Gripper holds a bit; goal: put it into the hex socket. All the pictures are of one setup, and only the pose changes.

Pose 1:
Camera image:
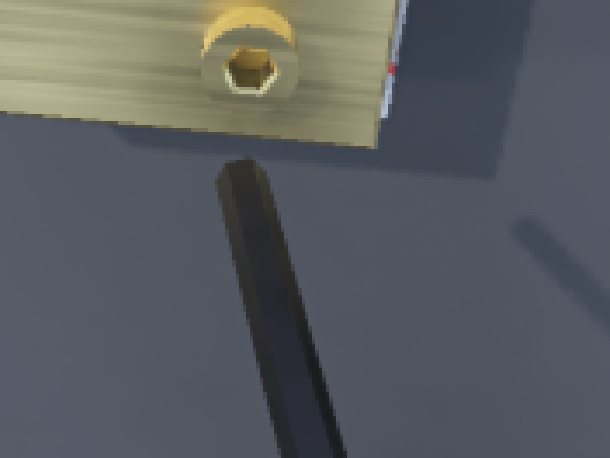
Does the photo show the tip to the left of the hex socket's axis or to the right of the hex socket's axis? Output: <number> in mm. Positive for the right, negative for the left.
-0.9
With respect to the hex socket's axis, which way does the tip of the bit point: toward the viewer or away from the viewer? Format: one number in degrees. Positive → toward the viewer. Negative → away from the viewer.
13
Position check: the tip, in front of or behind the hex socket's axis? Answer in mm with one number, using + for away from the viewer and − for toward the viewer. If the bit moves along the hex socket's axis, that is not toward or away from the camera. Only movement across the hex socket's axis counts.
1.2
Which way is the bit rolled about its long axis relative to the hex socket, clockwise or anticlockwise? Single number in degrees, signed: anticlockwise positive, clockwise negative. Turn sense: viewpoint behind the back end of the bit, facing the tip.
13
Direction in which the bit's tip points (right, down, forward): [-0.26, -0.65, 0.72]

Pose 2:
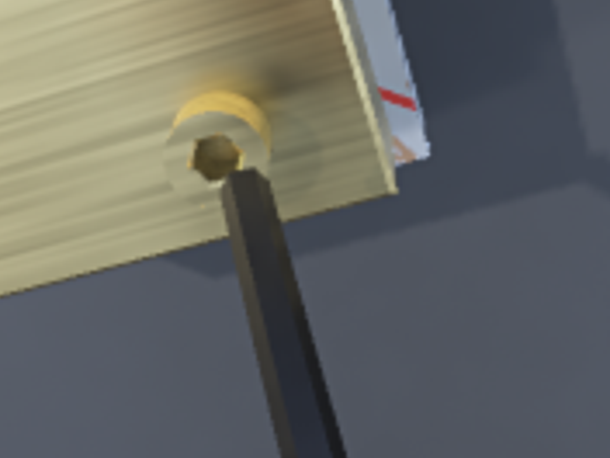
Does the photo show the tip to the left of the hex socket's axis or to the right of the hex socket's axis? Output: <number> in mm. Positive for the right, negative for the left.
3.8
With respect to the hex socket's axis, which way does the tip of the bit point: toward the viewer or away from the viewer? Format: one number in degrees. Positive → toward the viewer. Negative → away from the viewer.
13
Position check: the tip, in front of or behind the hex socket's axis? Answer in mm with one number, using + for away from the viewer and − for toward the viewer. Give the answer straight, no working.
-2.3
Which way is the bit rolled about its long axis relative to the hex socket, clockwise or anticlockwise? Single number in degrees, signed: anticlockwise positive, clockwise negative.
-9
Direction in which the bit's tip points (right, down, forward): [-0.26, -0.62, 0.74]

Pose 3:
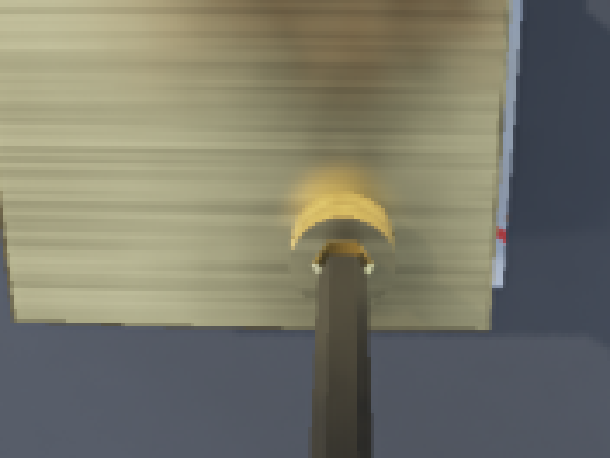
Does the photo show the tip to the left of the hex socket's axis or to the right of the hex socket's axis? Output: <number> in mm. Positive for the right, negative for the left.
0.0
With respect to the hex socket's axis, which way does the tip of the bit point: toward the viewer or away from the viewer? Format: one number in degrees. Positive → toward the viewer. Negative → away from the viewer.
0
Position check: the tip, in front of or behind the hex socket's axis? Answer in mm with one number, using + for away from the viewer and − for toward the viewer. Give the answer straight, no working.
0.0
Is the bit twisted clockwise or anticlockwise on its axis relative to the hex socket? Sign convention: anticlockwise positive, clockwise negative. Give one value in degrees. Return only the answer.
0
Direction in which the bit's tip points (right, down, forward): [-0.05, -0.38, 0.92]

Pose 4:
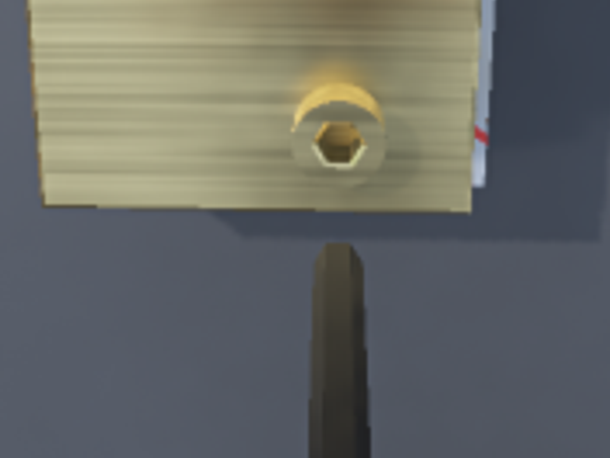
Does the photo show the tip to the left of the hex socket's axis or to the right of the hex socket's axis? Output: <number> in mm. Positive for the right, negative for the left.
0.2
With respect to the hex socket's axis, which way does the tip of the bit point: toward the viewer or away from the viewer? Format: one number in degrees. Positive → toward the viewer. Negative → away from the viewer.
2
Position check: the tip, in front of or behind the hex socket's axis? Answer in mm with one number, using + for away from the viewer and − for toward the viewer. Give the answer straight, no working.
4.7
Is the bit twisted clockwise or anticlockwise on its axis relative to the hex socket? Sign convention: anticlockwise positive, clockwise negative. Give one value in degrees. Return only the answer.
2
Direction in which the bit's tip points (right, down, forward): [-0.06, -0.42, 0.91]

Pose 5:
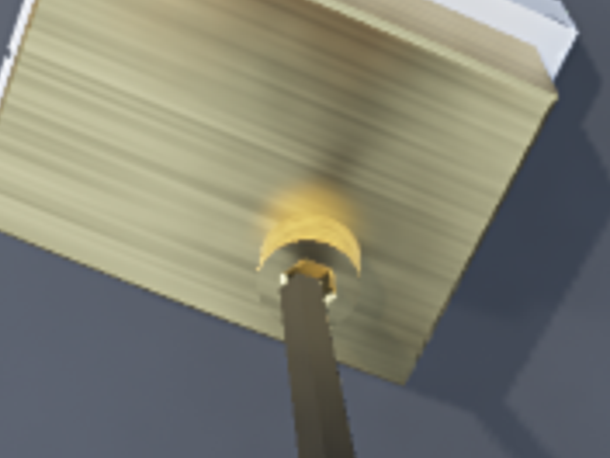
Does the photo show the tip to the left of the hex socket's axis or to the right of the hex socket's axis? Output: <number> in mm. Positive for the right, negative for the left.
-0.7
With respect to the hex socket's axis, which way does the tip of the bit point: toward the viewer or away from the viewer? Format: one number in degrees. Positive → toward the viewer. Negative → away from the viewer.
-5
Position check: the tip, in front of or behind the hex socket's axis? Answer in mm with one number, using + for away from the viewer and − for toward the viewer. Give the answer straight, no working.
-1.4
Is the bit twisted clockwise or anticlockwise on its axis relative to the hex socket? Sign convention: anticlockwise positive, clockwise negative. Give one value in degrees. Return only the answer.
4
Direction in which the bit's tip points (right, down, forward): [-0.15, -0.33, 0.93]

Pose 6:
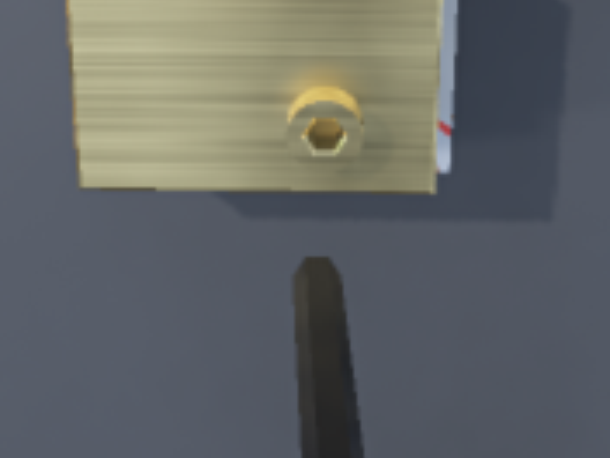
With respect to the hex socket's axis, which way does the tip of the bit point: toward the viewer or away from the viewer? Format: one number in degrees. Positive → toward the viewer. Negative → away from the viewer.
-1
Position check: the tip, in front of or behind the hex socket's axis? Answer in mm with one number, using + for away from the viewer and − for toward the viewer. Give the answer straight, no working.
-5.2
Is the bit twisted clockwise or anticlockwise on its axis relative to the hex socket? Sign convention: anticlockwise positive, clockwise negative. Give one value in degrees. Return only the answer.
0
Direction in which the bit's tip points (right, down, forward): [-0.11, -0.38, 0.92]
